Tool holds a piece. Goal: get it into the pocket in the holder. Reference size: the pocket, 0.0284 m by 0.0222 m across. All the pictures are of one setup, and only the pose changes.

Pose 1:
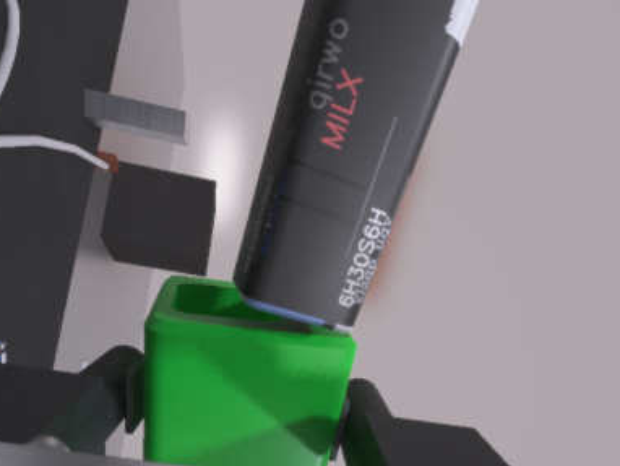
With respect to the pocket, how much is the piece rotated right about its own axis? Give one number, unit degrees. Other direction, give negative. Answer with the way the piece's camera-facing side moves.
0

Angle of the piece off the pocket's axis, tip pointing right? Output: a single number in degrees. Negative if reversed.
-9
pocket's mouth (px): (226, 300)
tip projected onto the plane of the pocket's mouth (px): (282, 321)

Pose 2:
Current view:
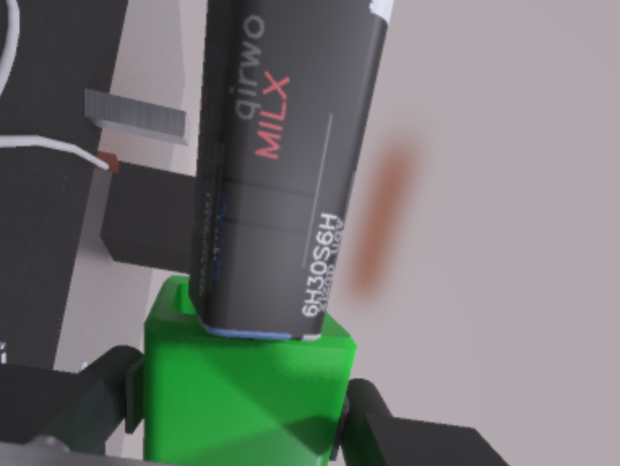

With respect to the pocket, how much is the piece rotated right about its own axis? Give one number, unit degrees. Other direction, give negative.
8

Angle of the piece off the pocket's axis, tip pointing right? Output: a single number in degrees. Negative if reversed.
-1
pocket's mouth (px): (226, 300)
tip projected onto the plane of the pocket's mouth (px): (247, 321)

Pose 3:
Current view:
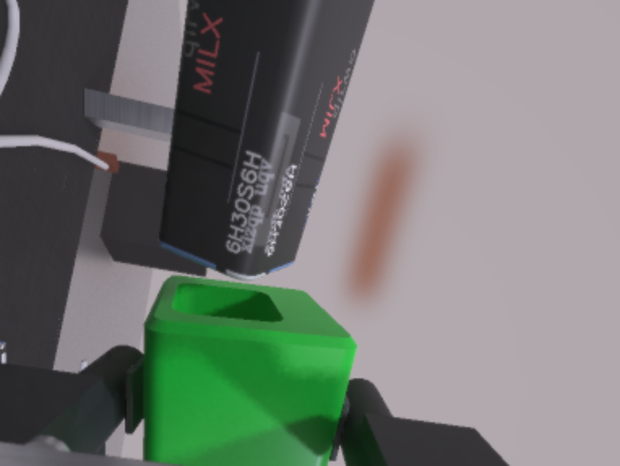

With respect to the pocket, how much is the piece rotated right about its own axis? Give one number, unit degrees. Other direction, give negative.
-31

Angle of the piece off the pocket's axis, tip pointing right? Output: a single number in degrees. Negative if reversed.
-7
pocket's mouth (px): (226, 300)
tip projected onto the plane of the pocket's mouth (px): (227, 302)

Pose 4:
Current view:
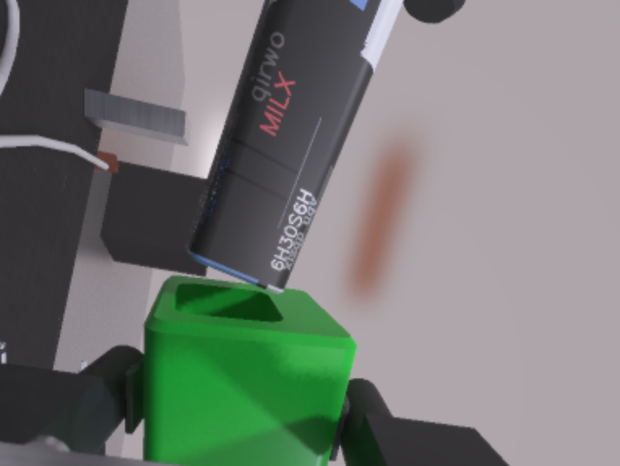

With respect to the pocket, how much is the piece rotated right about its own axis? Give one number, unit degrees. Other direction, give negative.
4

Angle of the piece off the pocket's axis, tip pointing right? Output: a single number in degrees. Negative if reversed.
-15
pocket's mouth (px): (226, 300)
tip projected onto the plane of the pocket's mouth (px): (227, 296)

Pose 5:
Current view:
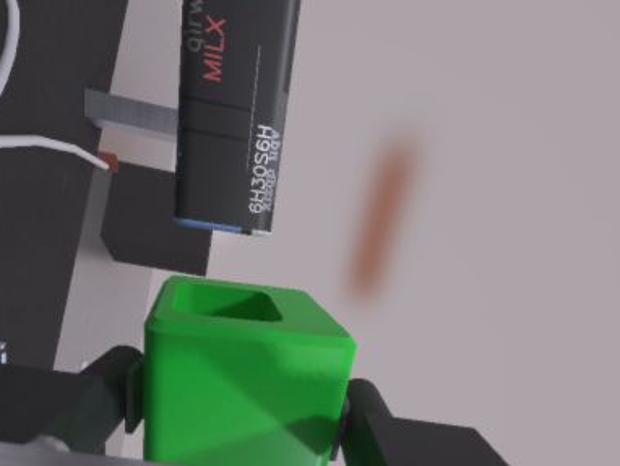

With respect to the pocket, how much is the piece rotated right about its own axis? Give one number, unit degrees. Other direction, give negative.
-2

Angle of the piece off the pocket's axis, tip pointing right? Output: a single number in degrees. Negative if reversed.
0
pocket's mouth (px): (226, 300)
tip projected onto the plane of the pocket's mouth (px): (217, 287)

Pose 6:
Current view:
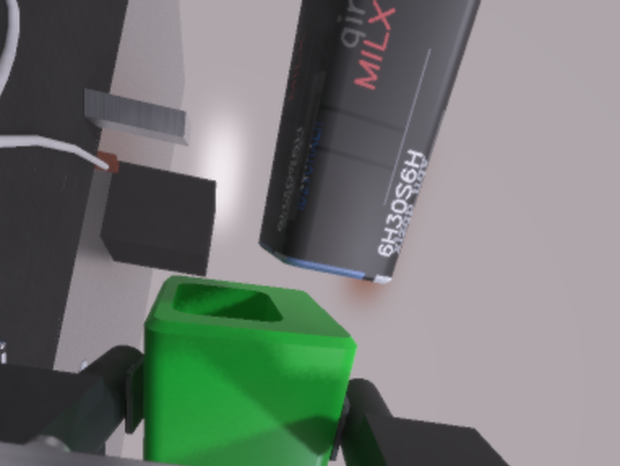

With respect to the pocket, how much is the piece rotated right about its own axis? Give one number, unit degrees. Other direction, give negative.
3

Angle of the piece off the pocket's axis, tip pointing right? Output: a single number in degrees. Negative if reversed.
-3
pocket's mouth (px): (226, 300)
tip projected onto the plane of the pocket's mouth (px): (306, 321)
